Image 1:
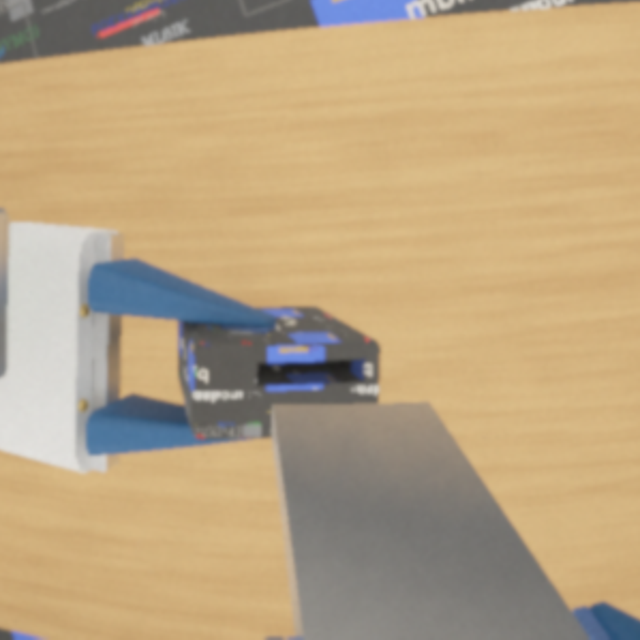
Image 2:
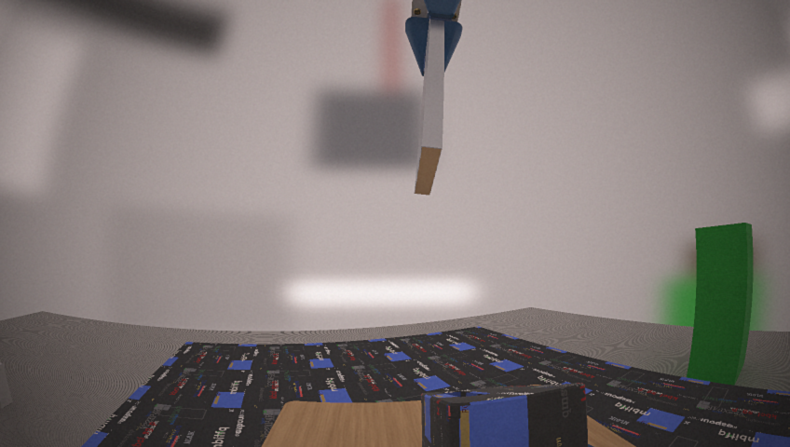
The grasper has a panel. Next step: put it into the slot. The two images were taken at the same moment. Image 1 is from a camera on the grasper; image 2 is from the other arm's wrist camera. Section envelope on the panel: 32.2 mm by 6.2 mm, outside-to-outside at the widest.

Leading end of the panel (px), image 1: [350, 417]
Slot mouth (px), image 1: [312, 373]
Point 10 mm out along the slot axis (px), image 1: [320, 381]
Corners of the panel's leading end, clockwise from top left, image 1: [272, 404], [428, 401], [425, 428], [271, 431]
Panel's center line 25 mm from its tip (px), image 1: [372, 474]
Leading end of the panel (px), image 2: [426, 174]
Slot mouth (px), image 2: [460, 393]
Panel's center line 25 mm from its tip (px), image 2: [430, 118]
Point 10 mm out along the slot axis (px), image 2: [459, 361]
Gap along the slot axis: 70.8 mm
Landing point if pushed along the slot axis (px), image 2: [439, 396]
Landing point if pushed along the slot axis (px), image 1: [281, 348]
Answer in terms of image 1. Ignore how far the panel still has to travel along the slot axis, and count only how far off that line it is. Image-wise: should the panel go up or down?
Down
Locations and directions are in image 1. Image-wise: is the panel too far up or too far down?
Too far up
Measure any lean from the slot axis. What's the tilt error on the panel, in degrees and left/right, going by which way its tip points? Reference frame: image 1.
8° right
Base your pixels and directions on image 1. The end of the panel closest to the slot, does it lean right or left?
It leans right.
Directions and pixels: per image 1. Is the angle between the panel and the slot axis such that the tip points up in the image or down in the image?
Up
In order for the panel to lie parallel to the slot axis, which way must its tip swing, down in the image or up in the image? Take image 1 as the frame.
Down
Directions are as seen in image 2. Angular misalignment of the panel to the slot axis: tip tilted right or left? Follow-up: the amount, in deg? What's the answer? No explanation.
8° left
